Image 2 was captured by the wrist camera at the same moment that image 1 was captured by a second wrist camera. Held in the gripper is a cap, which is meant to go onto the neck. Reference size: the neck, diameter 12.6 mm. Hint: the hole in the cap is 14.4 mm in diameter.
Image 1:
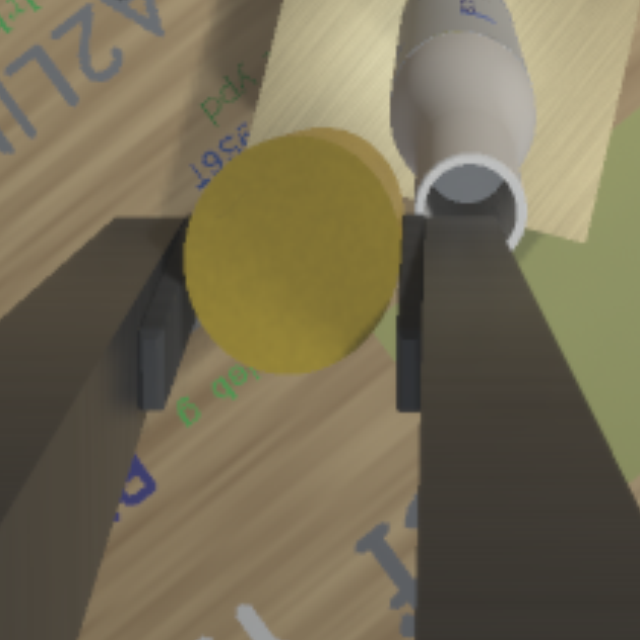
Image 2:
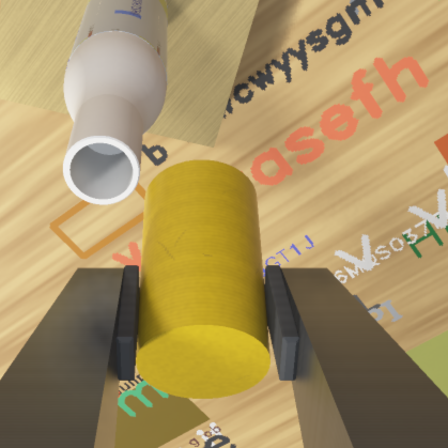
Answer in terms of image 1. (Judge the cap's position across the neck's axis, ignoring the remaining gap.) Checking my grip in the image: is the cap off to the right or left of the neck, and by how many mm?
Left, 16 mm

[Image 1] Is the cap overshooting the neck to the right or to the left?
left

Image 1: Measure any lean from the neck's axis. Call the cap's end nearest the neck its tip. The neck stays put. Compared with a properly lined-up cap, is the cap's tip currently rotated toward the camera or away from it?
The tip is rotated 15° away from the camera.

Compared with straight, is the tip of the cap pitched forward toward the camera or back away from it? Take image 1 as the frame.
The tip is pitched back away from the camera.
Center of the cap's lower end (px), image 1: (320,216)
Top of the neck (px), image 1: (470,211)
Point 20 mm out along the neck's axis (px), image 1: (476,292)
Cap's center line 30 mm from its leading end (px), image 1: (293,250)
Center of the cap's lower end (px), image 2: (200,200)
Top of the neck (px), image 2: (101,171)
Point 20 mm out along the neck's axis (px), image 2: (90,236)
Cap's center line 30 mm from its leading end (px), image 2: (202,361)
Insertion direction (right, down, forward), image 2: [0.00, -0.56, 0.83]
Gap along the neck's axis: 0.6 cm
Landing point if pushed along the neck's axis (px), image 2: (199,181)
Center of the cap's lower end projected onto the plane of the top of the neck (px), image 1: (326,194)
